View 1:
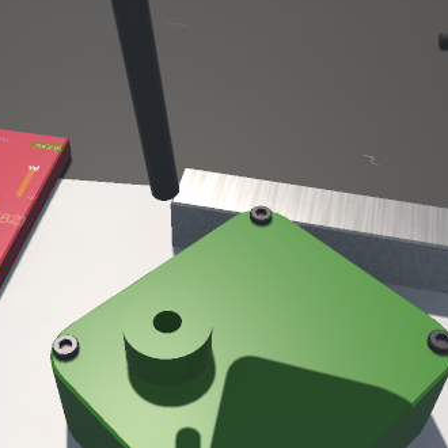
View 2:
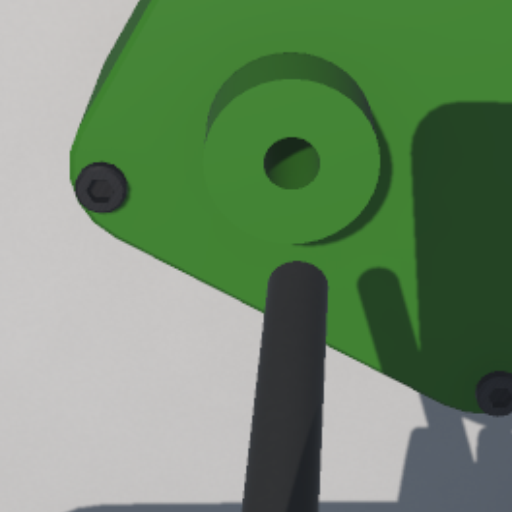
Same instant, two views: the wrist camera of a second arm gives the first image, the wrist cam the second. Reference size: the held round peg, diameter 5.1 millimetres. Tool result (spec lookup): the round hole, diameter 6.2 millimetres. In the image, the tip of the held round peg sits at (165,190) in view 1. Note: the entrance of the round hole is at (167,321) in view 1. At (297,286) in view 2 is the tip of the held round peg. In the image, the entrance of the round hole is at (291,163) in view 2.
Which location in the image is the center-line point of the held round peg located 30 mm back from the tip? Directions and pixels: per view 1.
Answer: (138,48)
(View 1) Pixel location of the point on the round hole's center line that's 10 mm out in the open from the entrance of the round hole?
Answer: (165,291)
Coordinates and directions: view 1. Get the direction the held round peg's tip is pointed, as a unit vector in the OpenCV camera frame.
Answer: [0.08, 0.60, 0.80]
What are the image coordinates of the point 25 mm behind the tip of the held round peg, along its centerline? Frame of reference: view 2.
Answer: (282,488)
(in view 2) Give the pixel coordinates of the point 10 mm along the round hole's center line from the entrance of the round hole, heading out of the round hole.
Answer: (293,198)
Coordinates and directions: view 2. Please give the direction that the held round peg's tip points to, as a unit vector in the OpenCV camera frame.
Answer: [0.00, -0.50, 0.87]
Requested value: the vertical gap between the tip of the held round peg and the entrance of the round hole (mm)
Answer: 35.1 mm
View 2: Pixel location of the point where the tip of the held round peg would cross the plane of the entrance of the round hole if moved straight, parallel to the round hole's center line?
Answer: (291,142)
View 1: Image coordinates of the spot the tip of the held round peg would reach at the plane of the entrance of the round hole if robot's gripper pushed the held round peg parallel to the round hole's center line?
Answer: (170,313)
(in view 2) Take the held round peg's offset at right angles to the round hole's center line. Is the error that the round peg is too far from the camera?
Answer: No
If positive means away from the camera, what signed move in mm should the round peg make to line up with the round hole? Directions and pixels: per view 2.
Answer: +2.4 mm
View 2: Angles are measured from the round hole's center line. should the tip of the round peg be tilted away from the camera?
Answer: yes
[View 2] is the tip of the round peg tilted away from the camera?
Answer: no
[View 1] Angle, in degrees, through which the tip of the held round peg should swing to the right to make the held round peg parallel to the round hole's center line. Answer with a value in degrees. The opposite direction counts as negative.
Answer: -5.7
